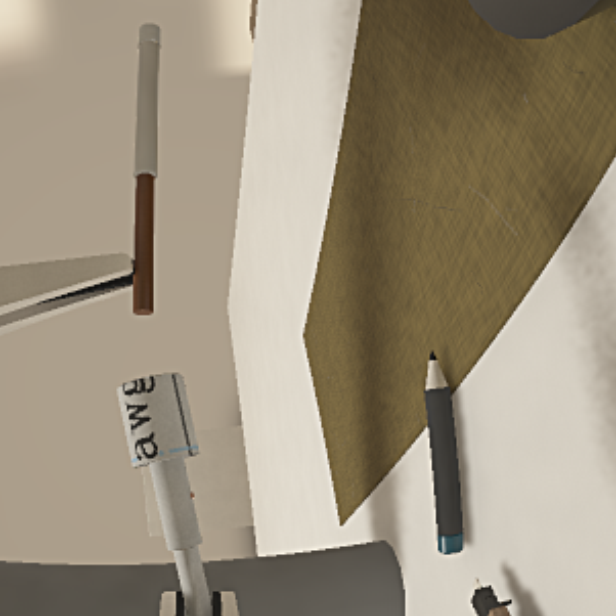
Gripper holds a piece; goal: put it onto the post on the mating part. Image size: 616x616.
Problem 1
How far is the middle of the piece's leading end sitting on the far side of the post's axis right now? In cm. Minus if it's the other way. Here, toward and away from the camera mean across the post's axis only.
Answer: 0.1
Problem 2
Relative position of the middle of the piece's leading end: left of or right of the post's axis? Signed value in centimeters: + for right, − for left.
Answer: 0.2
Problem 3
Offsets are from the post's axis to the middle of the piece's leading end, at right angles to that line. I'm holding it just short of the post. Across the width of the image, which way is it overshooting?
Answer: To the right.
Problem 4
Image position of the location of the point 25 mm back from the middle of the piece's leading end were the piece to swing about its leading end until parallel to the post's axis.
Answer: [149, 480]
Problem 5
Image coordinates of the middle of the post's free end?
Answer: [143, 312]
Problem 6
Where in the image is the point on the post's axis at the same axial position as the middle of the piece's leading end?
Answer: [142, 381]
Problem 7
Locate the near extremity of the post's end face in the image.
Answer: [142, 309]
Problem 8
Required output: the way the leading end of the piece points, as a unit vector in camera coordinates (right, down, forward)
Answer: [-0.21, -0.96, 0.17]
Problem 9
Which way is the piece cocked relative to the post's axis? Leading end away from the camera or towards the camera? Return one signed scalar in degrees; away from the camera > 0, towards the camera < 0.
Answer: 1.2
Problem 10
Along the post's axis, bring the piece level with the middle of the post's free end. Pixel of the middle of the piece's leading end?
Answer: [150, 313]
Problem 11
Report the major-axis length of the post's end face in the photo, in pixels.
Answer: 21
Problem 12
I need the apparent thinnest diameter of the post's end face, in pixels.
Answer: 6
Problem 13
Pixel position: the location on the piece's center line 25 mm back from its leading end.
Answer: [170, 478]
